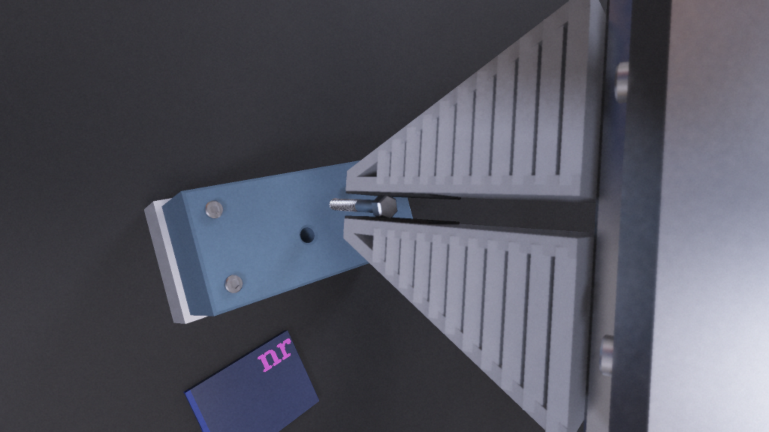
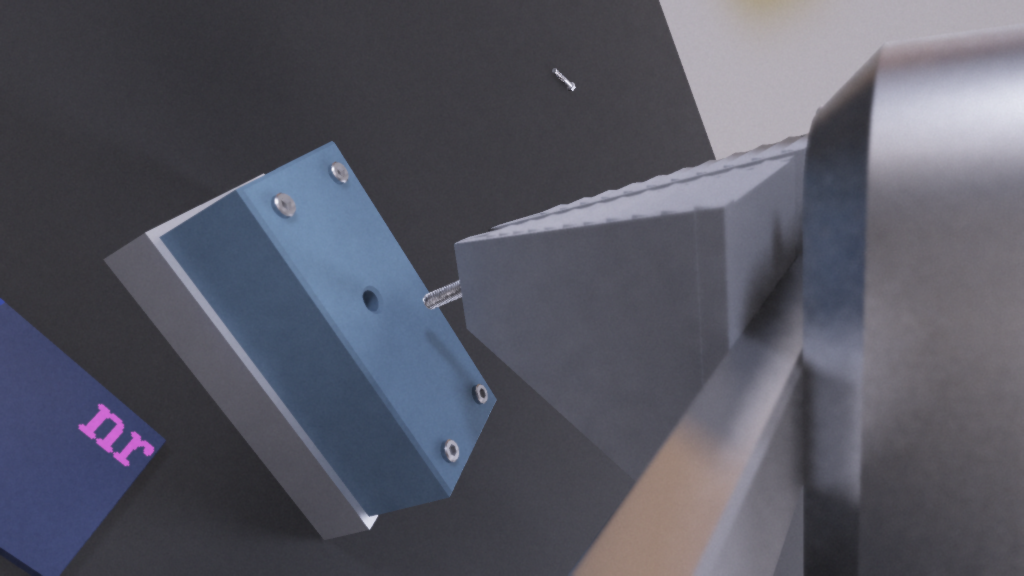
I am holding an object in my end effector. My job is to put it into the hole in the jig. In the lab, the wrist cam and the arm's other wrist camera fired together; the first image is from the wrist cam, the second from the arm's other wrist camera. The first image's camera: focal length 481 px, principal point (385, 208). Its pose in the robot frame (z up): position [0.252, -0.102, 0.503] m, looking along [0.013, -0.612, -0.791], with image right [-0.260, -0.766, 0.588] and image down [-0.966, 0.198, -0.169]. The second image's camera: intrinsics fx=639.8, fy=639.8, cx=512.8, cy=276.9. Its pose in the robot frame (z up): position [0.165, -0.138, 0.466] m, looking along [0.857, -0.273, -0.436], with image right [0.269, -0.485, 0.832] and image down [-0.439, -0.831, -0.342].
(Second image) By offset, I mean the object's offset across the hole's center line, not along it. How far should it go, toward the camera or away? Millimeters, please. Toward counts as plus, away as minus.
+7 mm
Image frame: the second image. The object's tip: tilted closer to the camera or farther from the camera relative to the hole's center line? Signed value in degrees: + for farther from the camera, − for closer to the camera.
12
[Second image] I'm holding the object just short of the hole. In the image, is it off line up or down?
down
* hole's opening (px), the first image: (308, 234)
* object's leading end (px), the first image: (334, 204)
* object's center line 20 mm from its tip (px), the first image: (379, 206)
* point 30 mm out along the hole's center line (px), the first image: (377, 216)
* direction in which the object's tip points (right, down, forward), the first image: [-0.57, -0.03, 0.82]
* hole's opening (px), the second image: (373, 299)
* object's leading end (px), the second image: (429, 301)
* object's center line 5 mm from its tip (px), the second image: (447, 293)
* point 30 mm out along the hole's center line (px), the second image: (516, 236)
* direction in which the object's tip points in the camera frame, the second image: [-0.73, 0.31, 0.61]
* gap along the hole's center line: 6 mm
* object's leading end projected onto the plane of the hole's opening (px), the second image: (405, 312)
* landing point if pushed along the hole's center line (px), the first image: (323, 208)
